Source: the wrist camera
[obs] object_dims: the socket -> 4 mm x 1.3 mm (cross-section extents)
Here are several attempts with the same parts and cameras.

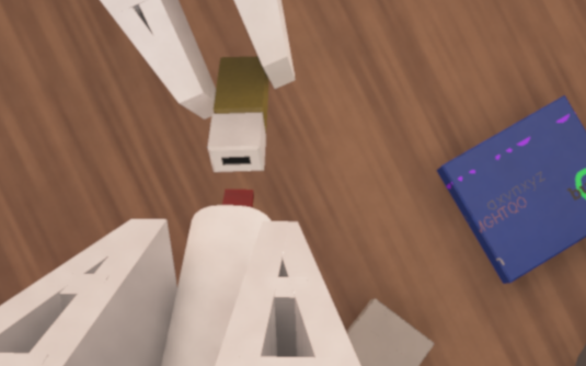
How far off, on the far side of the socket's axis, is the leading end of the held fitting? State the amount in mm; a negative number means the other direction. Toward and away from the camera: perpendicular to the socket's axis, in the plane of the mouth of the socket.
-4.1
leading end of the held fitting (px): (239, 192)
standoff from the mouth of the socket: 10.3 mm

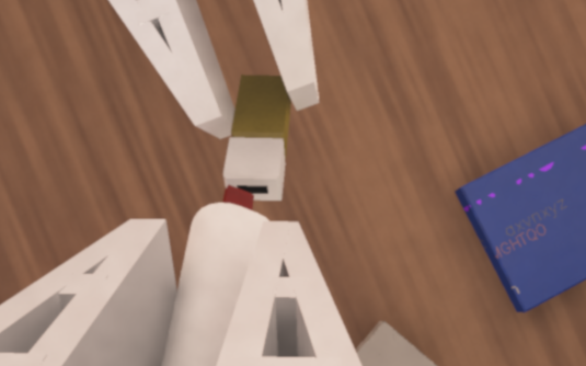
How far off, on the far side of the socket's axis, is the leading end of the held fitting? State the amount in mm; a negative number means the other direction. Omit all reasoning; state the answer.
-1.5
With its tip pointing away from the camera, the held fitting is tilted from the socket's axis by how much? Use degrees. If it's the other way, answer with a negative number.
0
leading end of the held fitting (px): (239, 192)
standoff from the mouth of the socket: 2.2 mm

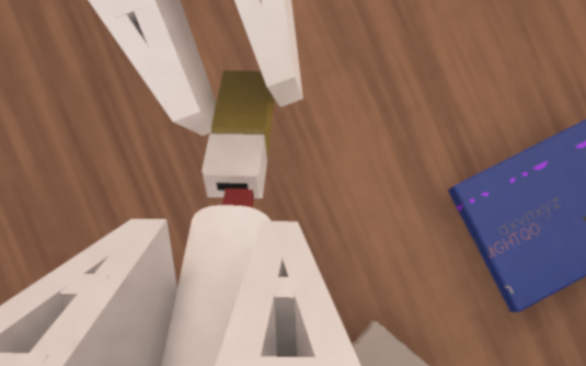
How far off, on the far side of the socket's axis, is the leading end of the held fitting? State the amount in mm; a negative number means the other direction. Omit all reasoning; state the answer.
-0.6
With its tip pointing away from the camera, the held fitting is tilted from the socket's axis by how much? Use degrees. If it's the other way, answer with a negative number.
0
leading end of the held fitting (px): (239, 192)
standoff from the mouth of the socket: 1.2 mm

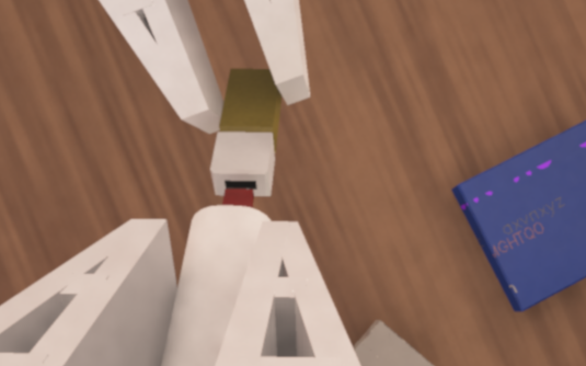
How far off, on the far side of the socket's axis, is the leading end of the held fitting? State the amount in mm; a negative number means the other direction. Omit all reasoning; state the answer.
0.0
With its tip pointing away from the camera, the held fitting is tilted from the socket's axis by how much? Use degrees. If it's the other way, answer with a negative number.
0
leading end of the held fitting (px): (239, 192)
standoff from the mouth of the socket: 1.3 mm

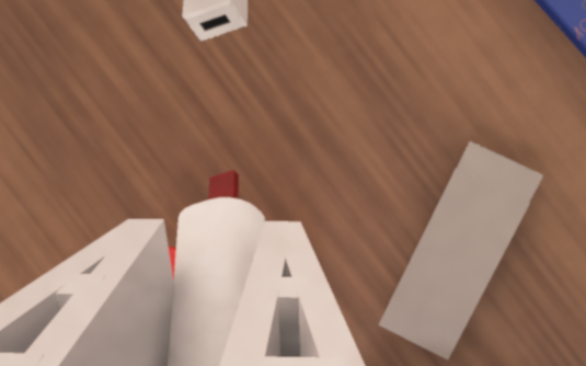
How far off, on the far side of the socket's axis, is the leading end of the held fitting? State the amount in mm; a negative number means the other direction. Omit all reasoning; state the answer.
3.3
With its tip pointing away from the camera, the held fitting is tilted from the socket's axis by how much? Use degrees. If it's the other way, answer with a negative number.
0
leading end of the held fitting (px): (224, 175)
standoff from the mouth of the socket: 24.1 mm

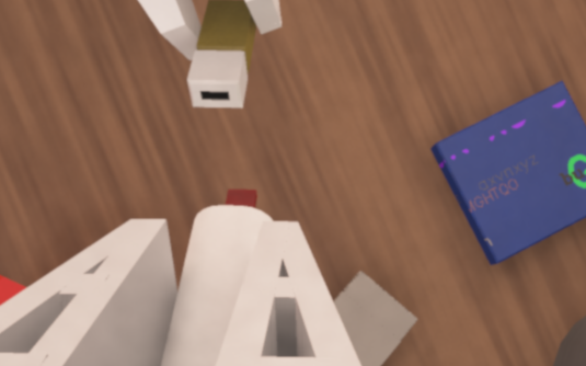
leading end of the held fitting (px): (242, 191)
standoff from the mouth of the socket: 18.6 mm

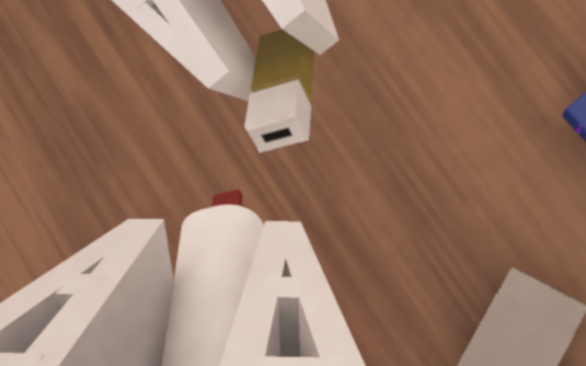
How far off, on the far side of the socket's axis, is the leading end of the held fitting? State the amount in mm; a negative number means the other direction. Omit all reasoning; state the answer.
4.0
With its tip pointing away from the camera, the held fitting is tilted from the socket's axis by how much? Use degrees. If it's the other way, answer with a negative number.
2
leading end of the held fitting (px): (227, 194)
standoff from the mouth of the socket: 8.8 mm

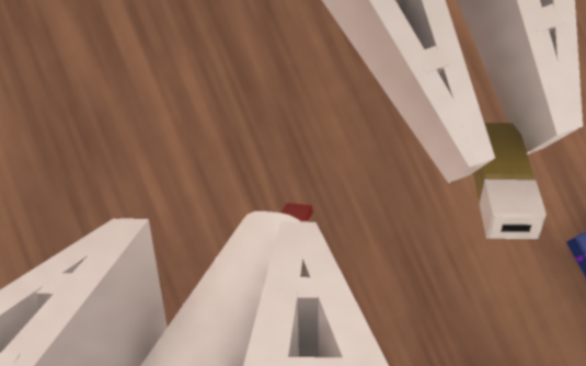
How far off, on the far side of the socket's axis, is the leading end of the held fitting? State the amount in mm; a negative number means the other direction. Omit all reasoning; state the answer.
-9.9
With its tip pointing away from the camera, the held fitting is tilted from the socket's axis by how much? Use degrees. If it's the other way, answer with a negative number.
3
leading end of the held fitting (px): (300, 206)
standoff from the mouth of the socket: 2.0 mm
